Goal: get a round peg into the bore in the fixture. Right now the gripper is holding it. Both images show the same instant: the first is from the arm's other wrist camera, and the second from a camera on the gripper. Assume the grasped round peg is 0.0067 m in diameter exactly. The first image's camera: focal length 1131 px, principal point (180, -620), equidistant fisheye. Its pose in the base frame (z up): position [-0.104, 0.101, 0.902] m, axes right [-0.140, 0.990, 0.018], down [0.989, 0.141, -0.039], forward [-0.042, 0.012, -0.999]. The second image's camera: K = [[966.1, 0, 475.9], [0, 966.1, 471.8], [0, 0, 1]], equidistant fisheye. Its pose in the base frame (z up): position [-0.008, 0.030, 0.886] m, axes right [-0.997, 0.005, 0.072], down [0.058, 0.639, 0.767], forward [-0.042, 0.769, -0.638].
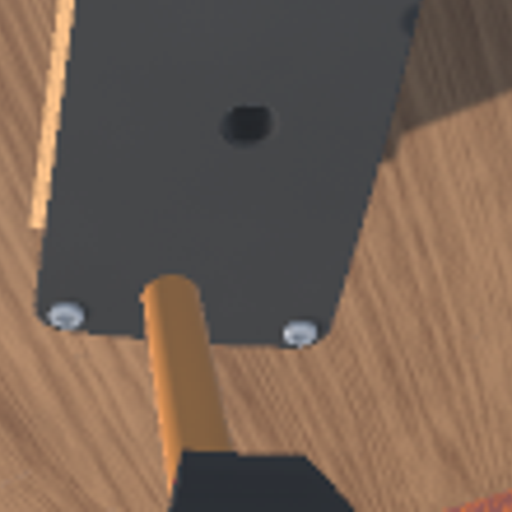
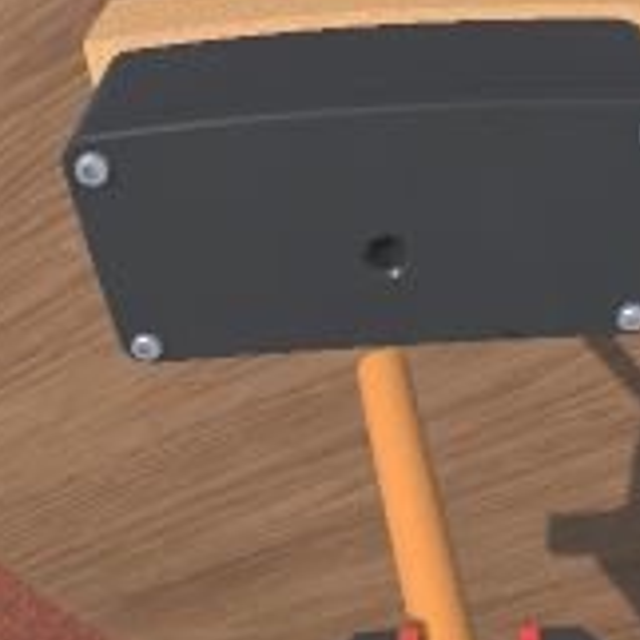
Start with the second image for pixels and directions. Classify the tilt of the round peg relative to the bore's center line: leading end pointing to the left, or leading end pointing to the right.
Left
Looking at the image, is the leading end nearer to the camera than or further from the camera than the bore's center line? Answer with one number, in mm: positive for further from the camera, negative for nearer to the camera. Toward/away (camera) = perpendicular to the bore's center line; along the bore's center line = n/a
-12.3
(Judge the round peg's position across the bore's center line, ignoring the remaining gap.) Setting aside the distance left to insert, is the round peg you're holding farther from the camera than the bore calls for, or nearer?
Nearer
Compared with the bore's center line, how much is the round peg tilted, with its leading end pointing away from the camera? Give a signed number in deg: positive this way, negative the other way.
-3
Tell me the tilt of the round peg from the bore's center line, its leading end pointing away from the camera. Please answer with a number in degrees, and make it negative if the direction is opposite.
-3
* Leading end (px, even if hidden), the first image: (170, 294)
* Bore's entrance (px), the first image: (250, 126)
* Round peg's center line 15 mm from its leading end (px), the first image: (183, 366)
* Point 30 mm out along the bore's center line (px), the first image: (267, 251)
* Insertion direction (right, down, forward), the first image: [-0.02, 0.04, 1.00]
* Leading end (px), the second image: (382, 366)
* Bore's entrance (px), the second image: (387, 255)
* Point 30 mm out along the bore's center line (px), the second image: (388, 381)
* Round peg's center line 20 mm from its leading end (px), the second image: (410, 489)
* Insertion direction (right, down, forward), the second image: [-0.07, -0.77, 0.64]
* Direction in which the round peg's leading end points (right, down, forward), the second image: [-0.22, -0.79, 0.58]
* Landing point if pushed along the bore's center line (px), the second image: (382, 195)
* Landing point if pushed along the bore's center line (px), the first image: (168, 119)
